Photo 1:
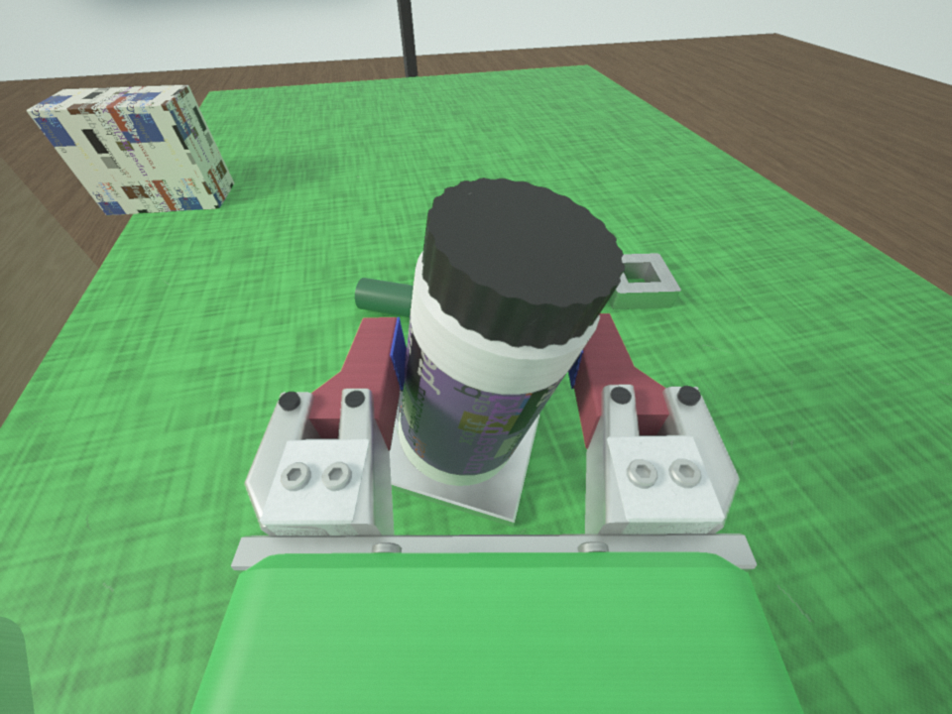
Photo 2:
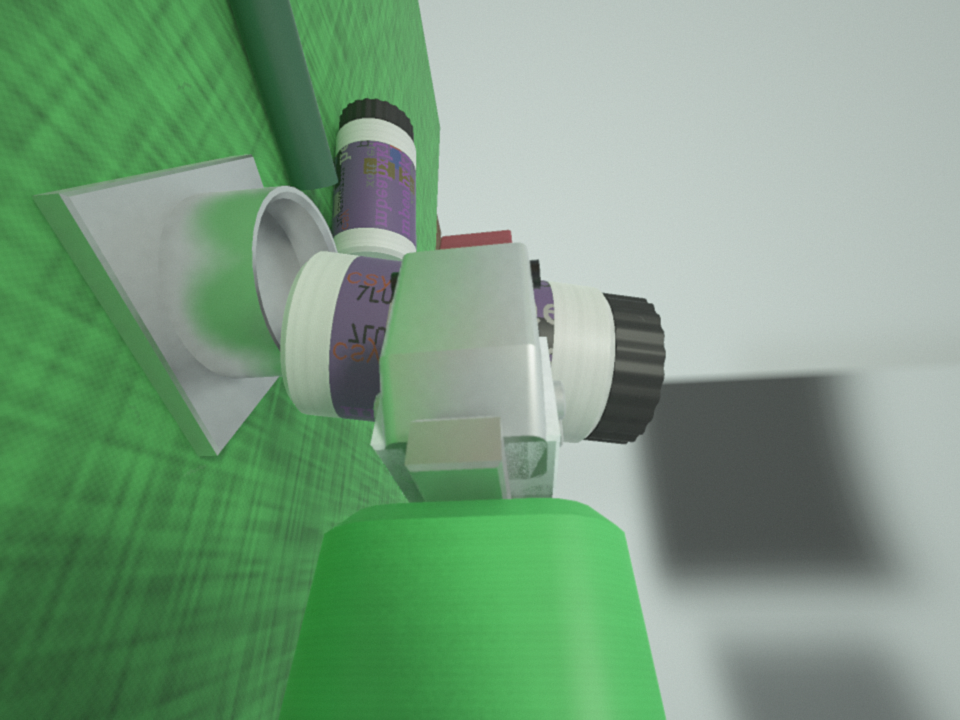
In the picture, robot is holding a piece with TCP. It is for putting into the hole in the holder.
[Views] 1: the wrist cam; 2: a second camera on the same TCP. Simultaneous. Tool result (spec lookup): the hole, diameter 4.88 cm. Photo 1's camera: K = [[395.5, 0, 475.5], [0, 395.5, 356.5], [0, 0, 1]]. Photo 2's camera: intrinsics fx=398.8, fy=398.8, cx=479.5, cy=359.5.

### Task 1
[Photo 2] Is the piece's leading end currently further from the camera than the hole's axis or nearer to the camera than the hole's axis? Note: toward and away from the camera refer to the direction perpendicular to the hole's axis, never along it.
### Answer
Nearer
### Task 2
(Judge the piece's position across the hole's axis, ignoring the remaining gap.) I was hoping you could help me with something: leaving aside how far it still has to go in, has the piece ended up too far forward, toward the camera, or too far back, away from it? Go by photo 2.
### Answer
forward
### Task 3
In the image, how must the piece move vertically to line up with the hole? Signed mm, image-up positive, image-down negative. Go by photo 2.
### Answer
+13.8 mm
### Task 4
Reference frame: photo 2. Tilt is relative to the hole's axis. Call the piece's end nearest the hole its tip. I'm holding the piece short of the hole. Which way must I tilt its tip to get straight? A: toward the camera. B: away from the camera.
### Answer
B
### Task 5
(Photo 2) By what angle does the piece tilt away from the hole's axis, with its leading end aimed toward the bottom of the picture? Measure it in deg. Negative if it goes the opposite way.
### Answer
-11
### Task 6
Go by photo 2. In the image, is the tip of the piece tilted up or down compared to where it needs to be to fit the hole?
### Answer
up
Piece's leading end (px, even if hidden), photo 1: (457, 430)
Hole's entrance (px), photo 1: (455, 396)
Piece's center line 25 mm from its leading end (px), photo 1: (469, 395)
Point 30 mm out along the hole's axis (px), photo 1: (452, 349)
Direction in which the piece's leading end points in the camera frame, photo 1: [-0.20, 0.60, 0.77]
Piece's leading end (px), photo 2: (313, 332)
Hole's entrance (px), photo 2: (309, 284)
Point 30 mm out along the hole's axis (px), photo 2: (407, 277)
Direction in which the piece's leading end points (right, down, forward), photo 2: [-0.99, -0.12, -0.06]
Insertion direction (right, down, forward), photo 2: [-1.00, 0.05, 0.06]
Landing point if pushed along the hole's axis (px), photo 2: (292, 334)
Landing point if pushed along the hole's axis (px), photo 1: (457, 438)
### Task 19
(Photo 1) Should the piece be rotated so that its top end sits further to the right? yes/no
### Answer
no
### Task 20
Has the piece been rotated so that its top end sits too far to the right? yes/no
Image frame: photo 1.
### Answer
yes
